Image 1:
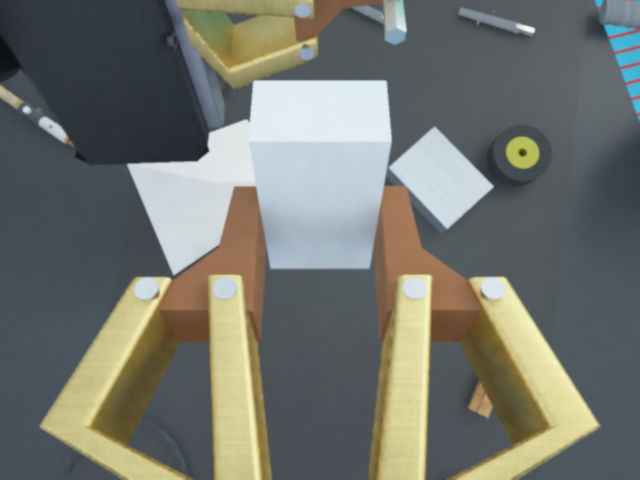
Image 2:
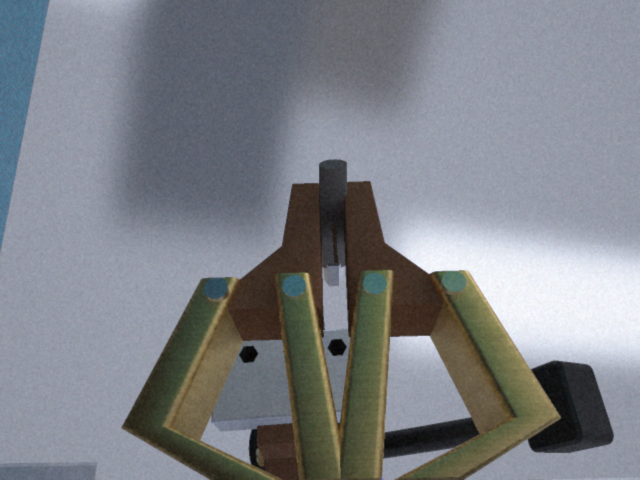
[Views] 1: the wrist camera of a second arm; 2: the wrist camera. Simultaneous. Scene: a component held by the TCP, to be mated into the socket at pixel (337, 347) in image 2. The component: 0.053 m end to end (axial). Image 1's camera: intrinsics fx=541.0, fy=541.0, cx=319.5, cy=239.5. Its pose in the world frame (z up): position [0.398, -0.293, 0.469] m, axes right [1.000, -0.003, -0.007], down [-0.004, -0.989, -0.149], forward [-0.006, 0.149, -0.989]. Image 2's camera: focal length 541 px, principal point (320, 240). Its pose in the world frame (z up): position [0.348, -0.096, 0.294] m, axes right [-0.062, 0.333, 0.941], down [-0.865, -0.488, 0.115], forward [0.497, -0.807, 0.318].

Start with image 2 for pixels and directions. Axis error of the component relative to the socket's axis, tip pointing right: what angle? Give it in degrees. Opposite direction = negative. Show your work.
Tip at (333, 279)
50 mm back along its center line: (333, 173)
If it were straight, that would be at (329, 174)
The difference has a component of 3.2 px right
At about 4.84 px/mm, that's 3.2 / 4.84 = 0.7 mm
Its rear end leans asin(0.7 / 50) = 1° that way, so its tip points left
Answer: -1
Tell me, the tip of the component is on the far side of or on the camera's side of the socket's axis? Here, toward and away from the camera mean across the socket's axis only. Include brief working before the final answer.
Image 2: tip at (333, 279), socket at (337, 347)
Image 1: tip at (395, 36), socket at (351, 119)
Let g be the gap along the axis, d the offset away from image 2's camera, and s the offset to the right in image 2
s ≈ -0.5 mm
In image 2 it looks 19.2 mm out along the axis: 0.32 g + 0.95 d = 19.2
In image 1 it looks 18.9 mm out along the axis: 0.74 g - 0.02 d + 0.68 s = 18.9
Solving: g = 26.3 mm, d = 11.3 mm
Answer: far side
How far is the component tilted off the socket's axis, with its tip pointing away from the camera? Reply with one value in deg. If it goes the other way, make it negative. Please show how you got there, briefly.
Tip at (333, 279)
50 mm back along its center line: (333, 173)
If it were straight, that would be at (329, 174)
The difference has a component of 0.1 px away from the camera
At about 3.91 px/mm, that's 0.1 / 3.91 = 0.0 mm
Its rear end leans asin(0.0 / 50) = 0° that way
Answer: 0
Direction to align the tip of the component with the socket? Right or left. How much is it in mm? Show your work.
Tip at (333, 279), socket at (337, 347)
Gap along the axis ≈ 26.4 mm
Pushed straight in, it lands at (334, 313)
Its miss has a component of 1.5 px left
Scale that way ≈ 3.09 px/mm
Offset = 1.5 / 3.09 = 0.5 mm
Answer: right, 0.5 mm
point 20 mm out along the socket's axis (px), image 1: (349, 55)
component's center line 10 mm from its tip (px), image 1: (392, 8)
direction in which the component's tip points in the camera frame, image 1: [0.00, 0.87, -0.49]
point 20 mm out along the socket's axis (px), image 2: (336, 324)
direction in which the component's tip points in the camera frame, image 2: [0.02, 0.50, 0.87]
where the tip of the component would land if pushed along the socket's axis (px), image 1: (404, 118)
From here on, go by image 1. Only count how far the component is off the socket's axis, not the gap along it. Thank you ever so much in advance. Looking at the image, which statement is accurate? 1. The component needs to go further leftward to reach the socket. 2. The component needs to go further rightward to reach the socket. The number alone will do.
1
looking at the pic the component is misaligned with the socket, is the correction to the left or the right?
to the left
